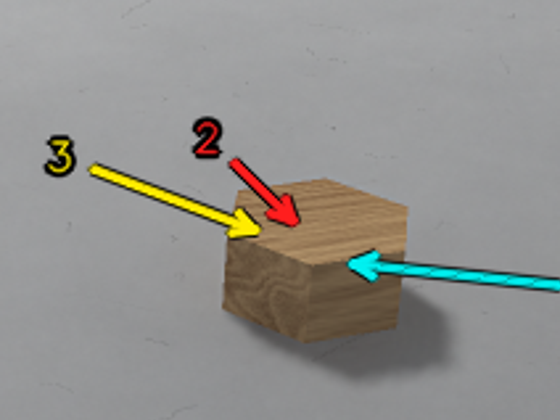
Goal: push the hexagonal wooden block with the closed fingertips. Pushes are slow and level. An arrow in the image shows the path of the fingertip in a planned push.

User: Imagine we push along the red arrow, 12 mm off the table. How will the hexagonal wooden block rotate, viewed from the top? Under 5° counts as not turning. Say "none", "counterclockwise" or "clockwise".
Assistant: none
